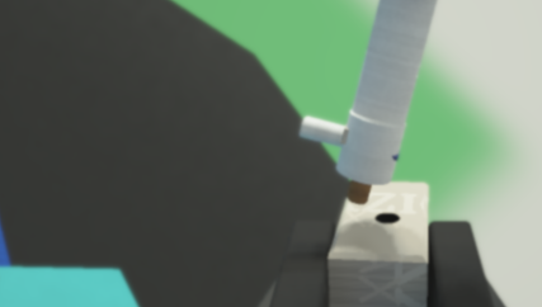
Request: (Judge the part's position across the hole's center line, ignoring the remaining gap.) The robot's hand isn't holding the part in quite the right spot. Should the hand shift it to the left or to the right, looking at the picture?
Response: It should shift it to the right.

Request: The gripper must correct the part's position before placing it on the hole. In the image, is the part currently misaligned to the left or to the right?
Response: To the left

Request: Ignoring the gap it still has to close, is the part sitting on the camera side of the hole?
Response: Yes

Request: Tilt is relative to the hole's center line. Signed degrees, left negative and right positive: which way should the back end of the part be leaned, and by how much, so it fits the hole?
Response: -14°

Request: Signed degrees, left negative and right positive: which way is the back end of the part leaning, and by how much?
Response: +14°

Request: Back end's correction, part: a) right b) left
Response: b

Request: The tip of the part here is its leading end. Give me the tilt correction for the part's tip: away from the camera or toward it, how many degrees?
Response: Away from the camera, 3°
